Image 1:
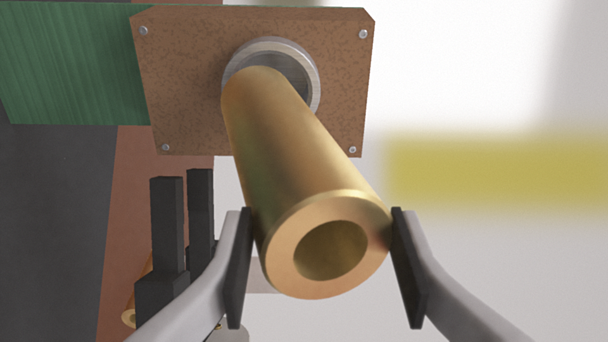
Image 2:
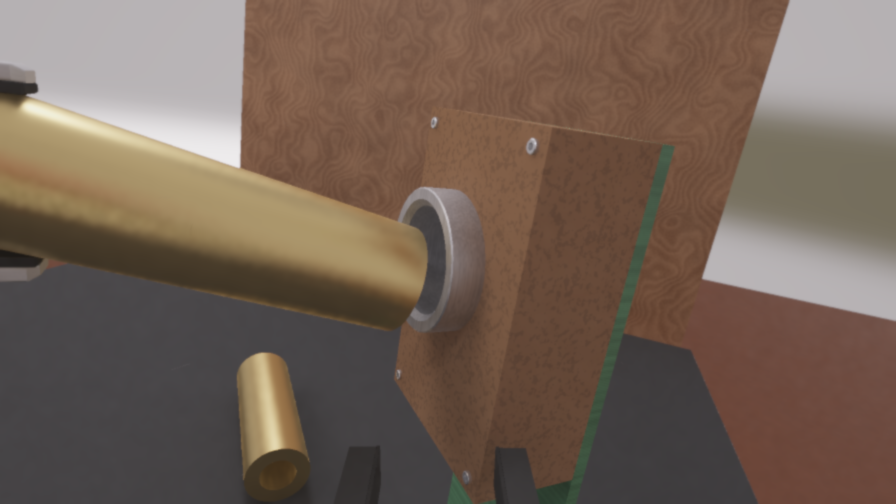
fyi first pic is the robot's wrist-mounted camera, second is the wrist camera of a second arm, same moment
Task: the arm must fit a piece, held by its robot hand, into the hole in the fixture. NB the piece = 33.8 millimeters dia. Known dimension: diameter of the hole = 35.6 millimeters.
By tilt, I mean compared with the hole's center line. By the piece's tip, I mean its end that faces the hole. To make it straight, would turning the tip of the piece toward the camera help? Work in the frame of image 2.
Yes
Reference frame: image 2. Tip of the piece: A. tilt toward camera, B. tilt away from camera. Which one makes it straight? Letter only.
A
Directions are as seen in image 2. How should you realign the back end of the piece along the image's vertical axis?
Tilt it down
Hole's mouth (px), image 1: (270, 92)
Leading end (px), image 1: (257, 102)
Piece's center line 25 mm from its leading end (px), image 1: (268, 123)
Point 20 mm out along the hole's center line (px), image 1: (267, 108)
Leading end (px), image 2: (398, 278)
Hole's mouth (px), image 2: (418, 259)
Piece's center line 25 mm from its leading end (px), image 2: (324, 257)
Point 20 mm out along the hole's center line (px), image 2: (358, 259)
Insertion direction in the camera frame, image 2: [0.89, 0.01, 0.46]
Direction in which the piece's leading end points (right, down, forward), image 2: [0.82, 0.27, 0.50]
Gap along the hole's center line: 6.9 mm
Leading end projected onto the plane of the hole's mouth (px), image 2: (418, 277)
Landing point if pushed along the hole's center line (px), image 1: (259, 96)
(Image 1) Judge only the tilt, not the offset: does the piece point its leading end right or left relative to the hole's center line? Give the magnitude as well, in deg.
15 degrees left
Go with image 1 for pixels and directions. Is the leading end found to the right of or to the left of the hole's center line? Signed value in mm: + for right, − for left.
-4.7
